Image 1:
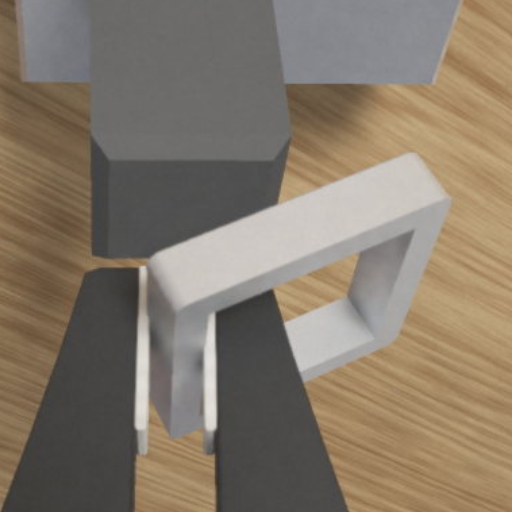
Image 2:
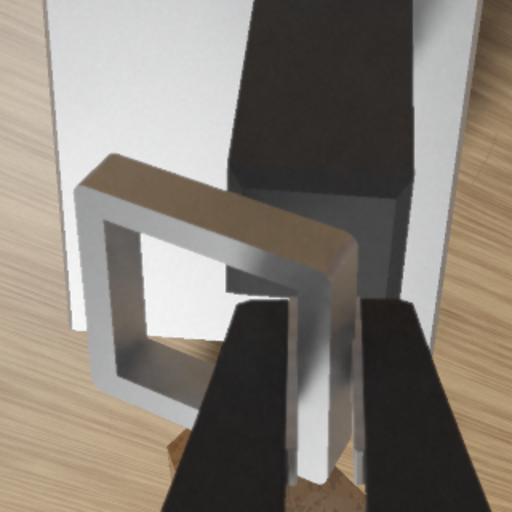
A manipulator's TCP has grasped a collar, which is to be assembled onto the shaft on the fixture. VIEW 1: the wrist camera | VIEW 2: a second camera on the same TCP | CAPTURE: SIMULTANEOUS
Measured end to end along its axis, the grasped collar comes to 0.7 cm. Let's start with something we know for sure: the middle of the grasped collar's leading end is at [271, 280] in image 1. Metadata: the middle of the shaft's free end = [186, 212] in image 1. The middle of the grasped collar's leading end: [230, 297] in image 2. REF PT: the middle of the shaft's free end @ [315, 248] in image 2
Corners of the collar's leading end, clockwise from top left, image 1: [144, 255], [419, 146], [367, 300], [145, 395]
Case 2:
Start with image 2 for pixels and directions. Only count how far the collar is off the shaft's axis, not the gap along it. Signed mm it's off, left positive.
9.1 mm
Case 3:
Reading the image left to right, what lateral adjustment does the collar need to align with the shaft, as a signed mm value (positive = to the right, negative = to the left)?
+9.1 mm
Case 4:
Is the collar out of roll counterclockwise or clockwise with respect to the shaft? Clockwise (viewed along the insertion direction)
Counterclockwise
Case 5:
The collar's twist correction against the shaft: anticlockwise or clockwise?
The twist correction is clockwise.
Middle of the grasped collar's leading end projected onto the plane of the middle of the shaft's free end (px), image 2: [239, 238]
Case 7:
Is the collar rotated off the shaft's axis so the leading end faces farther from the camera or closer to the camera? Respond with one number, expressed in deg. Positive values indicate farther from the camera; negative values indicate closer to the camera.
2
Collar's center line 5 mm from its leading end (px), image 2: [208, 326]
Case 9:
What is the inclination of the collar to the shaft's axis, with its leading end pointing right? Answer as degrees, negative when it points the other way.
24
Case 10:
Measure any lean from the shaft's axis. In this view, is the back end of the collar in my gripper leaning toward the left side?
Yes
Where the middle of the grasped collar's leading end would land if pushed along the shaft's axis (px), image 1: [264, 216]
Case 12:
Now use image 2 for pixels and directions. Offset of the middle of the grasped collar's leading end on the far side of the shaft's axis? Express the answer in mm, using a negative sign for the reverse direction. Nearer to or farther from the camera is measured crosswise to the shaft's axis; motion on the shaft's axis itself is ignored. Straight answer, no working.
-0.4
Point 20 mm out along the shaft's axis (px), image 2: [305, 388]
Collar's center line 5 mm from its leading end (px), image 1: [293, 316]
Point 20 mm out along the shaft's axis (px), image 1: [196, 361]
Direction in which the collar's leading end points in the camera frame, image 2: [0.44, -0.42, 0.79]
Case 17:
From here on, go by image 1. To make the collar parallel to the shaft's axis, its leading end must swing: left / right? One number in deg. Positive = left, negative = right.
-23
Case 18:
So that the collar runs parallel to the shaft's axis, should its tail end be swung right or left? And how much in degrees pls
Left, 23 deg
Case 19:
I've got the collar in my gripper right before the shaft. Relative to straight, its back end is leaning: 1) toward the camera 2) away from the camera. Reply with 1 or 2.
2
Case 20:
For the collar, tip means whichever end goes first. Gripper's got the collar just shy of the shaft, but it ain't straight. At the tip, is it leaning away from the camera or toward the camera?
Toward
